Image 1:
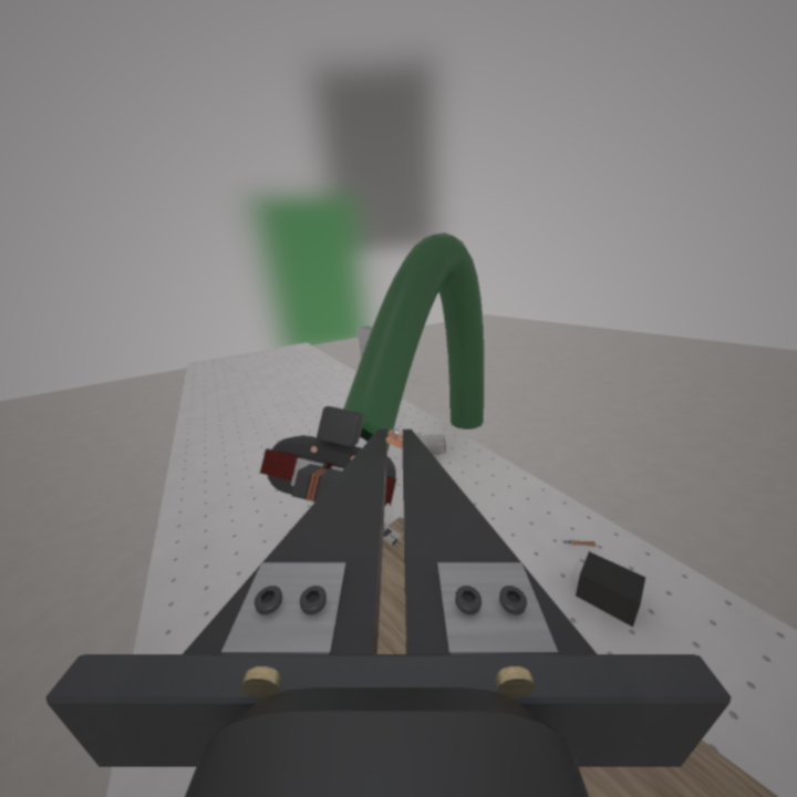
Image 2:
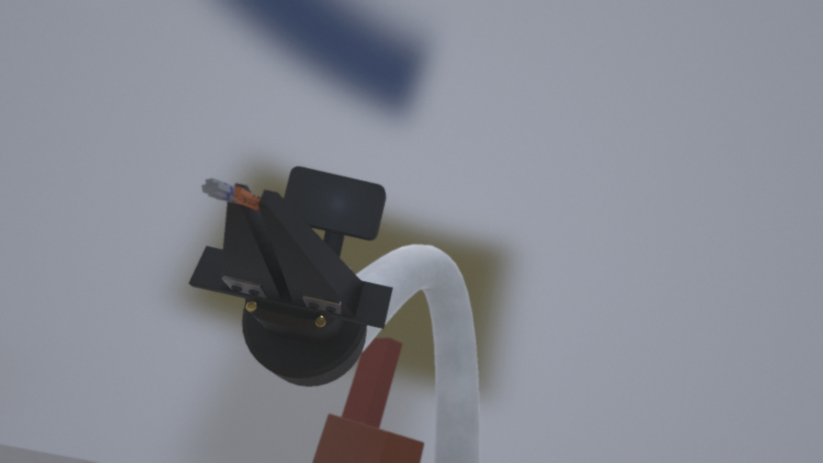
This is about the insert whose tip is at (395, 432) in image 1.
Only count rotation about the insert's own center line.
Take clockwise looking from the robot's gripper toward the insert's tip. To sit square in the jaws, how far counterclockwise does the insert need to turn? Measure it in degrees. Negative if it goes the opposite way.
24
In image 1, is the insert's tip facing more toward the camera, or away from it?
Away
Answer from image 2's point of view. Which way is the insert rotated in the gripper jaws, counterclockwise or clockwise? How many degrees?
Counterclockwise, 24 deg
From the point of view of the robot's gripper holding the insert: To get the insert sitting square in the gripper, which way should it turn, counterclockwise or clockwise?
Counterclockwise
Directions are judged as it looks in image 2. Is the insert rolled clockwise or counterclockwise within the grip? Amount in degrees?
Counterclockwise, 24 deg
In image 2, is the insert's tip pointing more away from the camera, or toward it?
Toward
